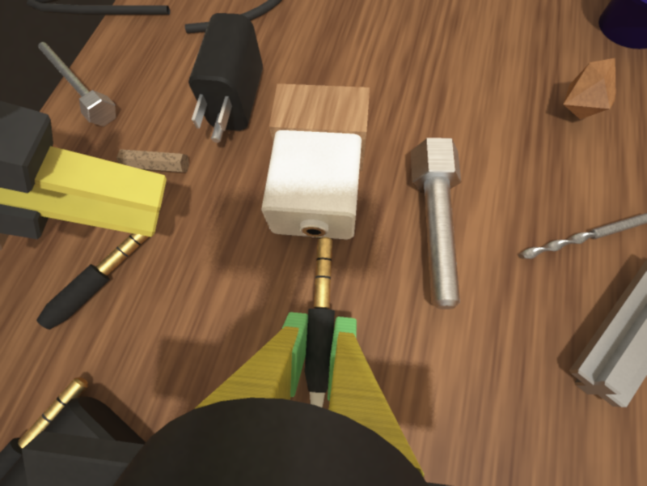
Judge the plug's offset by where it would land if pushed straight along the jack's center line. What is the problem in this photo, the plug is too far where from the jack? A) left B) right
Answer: B
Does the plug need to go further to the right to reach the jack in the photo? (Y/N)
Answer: N
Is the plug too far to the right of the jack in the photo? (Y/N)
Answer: Y
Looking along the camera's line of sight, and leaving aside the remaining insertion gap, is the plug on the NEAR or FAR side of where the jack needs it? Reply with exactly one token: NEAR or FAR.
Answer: NEAR
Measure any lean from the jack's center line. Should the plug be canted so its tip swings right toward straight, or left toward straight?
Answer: Right
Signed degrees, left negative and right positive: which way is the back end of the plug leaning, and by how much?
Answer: +3°
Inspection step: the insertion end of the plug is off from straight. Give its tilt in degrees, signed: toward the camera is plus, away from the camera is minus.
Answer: 6°
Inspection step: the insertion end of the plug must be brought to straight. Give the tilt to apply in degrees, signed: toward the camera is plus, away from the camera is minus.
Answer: -6°
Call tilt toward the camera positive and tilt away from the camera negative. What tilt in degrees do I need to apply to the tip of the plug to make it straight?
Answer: -6°
